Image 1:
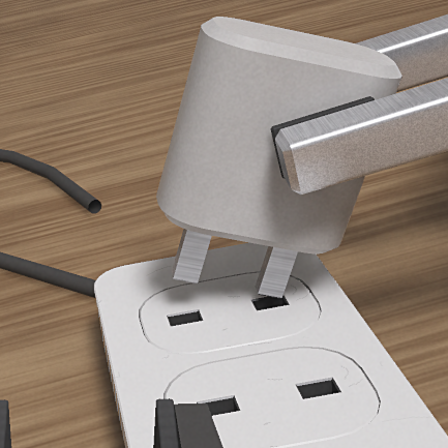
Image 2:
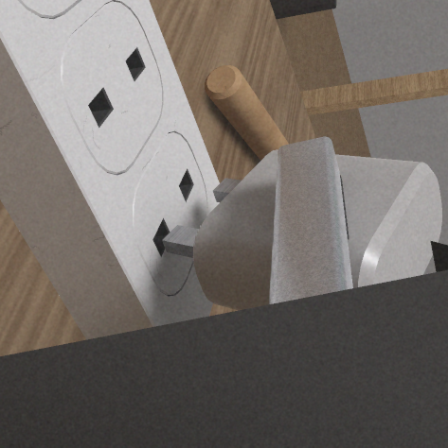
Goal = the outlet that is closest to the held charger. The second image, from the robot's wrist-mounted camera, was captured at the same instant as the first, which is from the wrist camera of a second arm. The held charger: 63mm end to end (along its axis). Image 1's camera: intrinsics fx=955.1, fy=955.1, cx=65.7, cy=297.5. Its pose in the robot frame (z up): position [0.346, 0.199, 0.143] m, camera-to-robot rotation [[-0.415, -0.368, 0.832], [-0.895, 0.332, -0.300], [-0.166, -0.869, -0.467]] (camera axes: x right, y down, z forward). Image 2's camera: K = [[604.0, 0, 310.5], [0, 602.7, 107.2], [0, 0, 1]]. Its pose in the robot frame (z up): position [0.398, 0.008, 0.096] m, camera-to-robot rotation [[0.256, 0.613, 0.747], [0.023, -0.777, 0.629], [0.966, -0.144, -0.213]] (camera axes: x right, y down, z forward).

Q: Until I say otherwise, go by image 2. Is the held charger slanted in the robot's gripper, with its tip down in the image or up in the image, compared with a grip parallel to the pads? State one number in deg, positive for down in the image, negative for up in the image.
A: -0.9
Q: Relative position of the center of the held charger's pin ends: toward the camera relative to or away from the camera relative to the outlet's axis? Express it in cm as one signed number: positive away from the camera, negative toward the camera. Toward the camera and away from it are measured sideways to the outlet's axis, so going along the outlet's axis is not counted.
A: 0.04
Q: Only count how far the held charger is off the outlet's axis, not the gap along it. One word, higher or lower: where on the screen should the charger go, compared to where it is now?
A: higher
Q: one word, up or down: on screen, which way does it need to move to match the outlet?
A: up
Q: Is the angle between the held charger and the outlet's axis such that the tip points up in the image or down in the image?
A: Up
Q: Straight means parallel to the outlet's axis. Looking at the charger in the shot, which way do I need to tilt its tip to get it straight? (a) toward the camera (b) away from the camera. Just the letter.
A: a
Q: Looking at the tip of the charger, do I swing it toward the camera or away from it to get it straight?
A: Toward
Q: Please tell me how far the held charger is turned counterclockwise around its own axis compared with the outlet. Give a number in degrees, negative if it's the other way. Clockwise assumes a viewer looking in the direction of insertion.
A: -3.6
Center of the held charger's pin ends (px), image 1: (226, 286)
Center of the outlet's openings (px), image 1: (227, 310)
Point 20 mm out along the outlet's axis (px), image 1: (220, 239)
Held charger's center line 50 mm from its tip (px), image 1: (286, 95)
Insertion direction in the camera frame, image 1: [0.17, 0.87, 0.47]
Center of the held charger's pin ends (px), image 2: (196, 212)
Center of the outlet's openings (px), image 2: (175, 209)
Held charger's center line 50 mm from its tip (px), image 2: (360, 240)
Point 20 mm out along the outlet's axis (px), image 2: (243, 201)
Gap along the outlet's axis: 0.60 cm
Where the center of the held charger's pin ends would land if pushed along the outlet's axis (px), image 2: (176, 215)
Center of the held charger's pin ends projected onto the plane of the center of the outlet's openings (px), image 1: (228, 306)
